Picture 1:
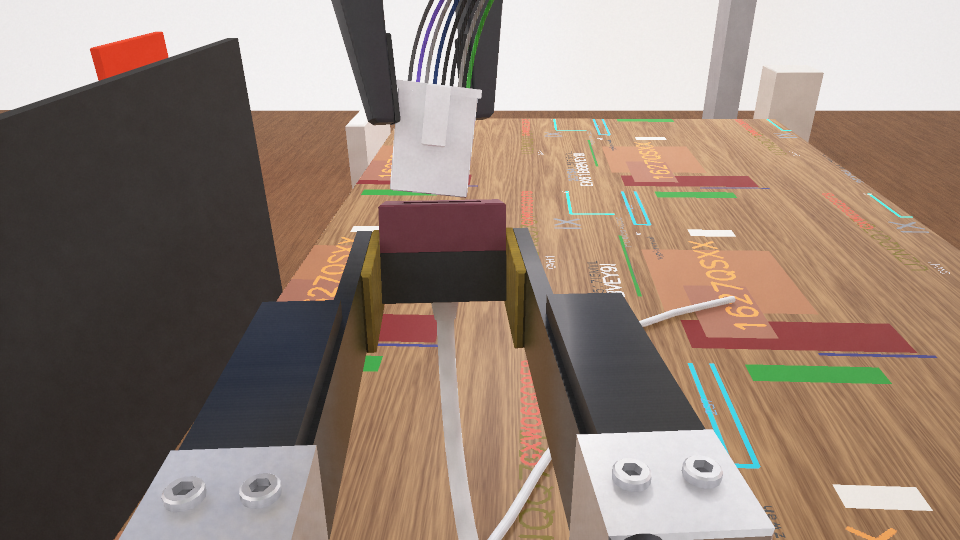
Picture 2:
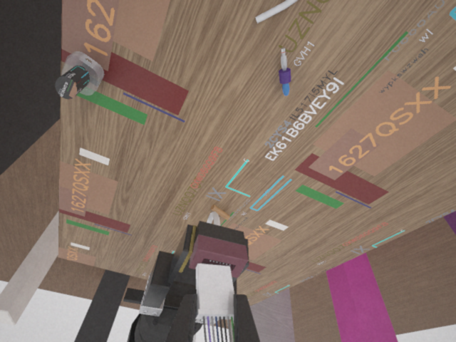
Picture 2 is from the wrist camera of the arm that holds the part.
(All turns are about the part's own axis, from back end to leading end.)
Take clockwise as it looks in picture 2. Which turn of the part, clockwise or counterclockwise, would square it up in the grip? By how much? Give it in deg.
counterclockwise, 20°
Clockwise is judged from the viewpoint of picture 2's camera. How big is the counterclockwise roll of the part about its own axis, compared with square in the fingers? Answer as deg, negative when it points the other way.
-20
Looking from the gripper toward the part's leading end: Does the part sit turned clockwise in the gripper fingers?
yes
